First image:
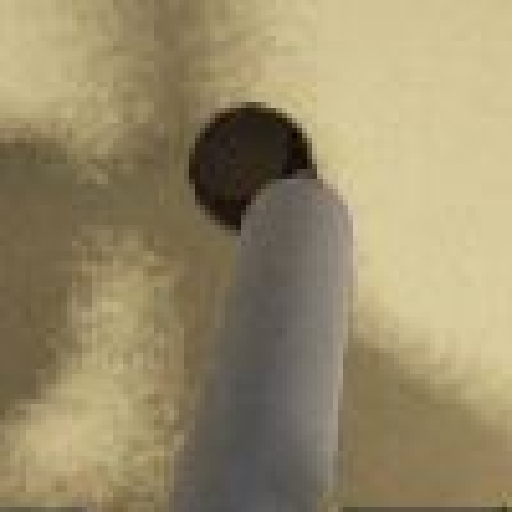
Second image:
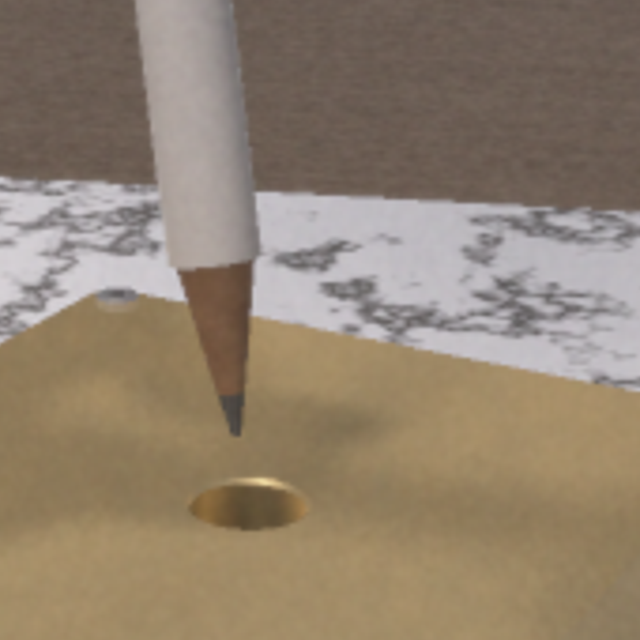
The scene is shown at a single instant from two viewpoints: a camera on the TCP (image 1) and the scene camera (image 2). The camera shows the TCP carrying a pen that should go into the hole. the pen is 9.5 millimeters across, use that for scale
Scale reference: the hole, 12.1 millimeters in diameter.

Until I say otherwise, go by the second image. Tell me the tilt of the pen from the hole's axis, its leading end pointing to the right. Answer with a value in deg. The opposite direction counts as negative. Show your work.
Leading end at (236, 435)
30 mm back along its center line: (200, 141)
If it were straight, that would be at (240, 149)
The difference has a component of 40.7 px to the left
At about 10.23 px/mm, that's 40.7 / 10.23 = 4.0 mm
Its tail end leans asin(4.0 / 30) = 8° that way, so its leading end points to the right
Final answer: 8

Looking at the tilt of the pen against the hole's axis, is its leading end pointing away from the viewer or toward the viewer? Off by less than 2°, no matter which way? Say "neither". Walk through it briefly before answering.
If it were straight, the pen would be seen about 67° from end-on
It's seen about 79° from end-on
Its tail end leans 79 - 67 = 12° away from the viewer, so its leading end points toward the viewer
Final answer: toward

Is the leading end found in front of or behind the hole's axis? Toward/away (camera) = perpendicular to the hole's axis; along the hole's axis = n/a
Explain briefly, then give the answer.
Leading end at (236, 435), hole at (248, 503)
Gap along the axis ≈ 9.7 mm
Pushed straight in, it lands at (235, 522)
Its miss has a component of 19.5 px toward the viewer
Scale that way ≈ 4.07 px/mm
Offset = 19.5 / 4.07 = 4.8 mm
Final answer: in front
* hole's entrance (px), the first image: (250, 170)
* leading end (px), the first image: (308, 171)
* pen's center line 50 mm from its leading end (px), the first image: (271, 380)
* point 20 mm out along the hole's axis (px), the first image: (262, 188)
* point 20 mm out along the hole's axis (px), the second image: (251, 324)
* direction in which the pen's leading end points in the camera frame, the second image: [0.13, 0.98, 0.17]
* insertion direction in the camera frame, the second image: [0.01, 0.93, 0.37]
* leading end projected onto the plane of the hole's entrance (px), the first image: (300, 163)

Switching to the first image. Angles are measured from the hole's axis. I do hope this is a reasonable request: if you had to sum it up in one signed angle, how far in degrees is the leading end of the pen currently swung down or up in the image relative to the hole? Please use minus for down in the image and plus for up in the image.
+12°

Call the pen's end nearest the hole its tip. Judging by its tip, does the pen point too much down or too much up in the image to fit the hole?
up

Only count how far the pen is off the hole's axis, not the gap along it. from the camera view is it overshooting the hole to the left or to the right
to the right

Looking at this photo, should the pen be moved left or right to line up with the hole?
It should be moved left.
